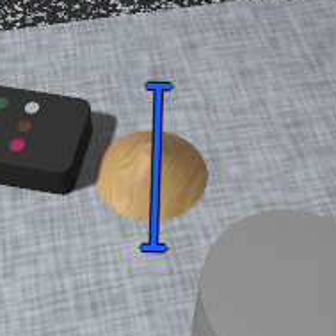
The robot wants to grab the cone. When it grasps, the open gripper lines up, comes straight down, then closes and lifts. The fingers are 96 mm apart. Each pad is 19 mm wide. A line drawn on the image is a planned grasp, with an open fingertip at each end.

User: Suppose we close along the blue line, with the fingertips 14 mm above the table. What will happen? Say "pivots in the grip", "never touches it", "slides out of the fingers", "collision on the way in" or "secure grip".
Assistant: slides out of the fingers
